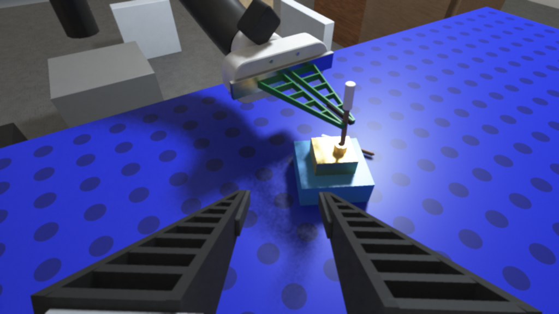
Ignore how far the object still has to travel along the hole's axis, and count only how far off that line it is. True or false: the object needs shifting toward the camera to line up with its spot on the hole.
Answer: False

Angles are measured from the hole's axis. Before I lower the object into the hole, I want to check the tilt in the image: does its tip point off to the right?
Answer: Yes

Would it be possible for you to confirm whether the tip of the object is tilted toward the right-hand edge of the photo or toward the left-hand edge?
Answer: It is tilted toward the right-hand edge.
